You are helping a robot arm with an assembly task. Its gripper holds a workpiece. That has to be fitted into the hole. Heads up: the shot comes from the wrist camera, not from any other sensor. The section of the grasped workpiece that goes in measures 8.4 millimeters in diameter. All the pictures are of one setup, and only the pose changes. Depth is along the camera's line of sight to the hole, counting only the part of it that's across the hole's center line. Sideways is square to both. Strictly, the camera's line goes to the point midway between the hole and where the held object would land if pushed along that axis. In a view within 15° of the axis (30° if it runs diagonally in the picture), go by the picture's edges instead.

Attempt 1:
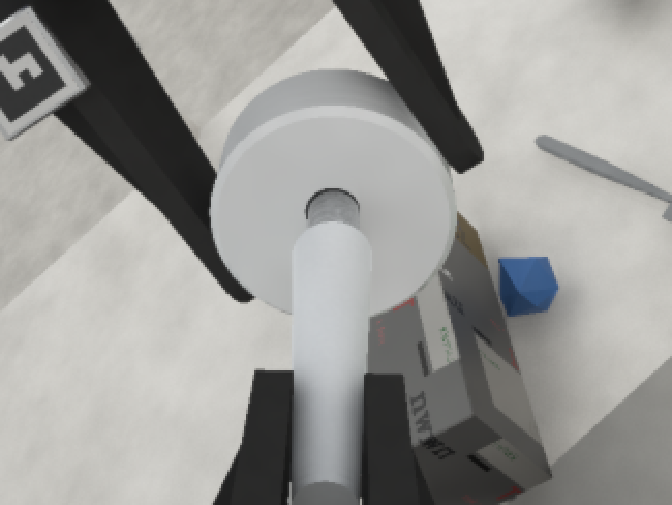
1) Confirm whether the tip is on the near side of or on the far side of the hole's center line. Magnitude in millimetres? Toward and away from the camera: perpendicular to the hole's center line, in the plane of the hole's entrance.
0.0 mm
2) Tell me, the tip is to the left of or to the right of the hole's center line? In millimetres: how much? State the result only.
right, 0.2 mm
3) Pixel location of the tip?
[333, 212]

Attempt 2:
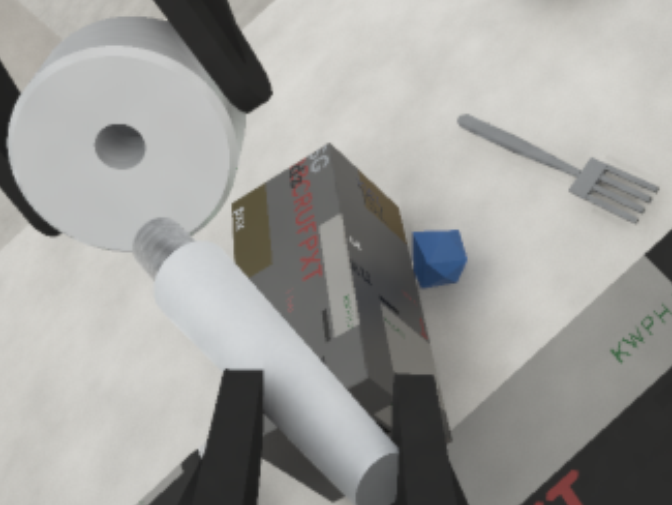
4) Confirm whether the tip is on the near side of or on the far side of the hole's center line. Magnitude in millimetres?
far side, 0.8 mm
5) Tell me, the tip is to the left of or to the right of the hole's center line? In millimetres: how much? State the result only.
right, 11.2 mm
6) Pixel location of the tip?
[156, 241]

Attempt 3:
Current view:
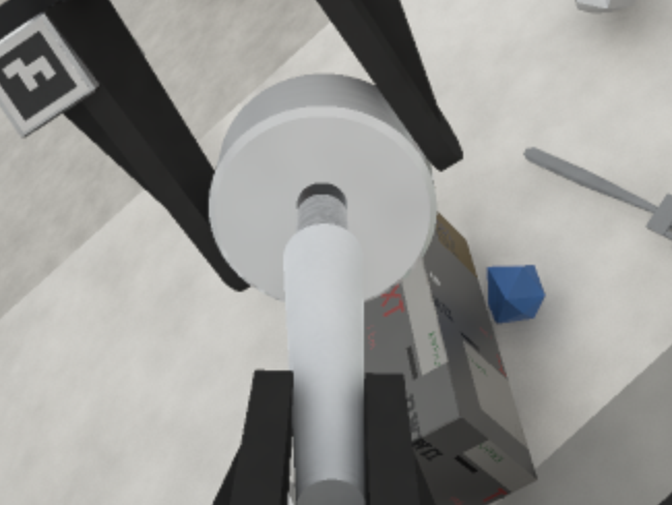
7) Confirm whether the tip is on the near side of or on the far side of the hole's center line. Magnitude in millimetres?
near side, 5.4 mm
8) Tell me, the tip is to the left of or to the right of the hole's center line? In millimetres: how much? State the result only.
0.0 mm
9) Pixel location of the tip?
[321, 215]

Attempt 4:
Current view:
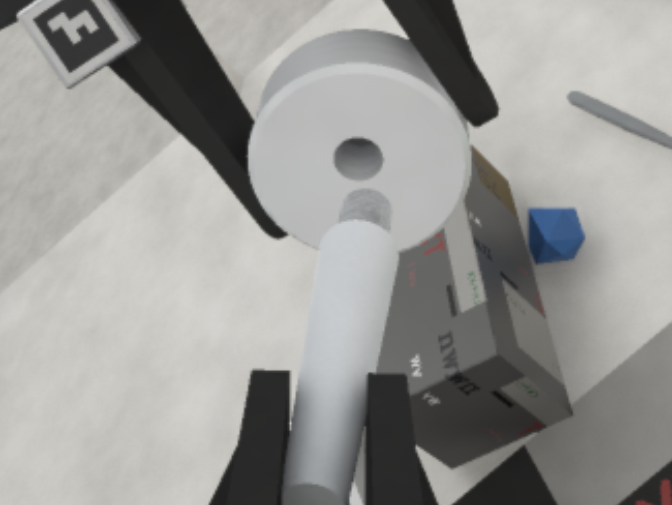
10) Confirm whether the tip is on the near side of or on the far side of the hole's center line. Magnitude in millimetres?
near side, 1.7 mm
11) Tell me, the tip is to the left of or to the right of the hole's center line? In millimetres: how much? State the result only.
right, 2.1 mm
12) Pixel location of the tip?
[366, 209]
